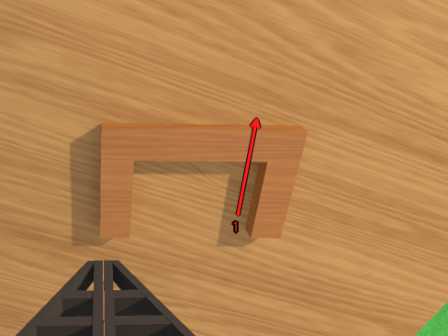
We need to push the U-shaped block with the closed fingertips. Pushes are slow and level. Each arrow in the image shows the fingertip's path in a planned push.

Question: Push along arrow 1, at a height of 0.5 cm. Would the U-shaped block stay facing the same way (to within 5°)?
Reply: No
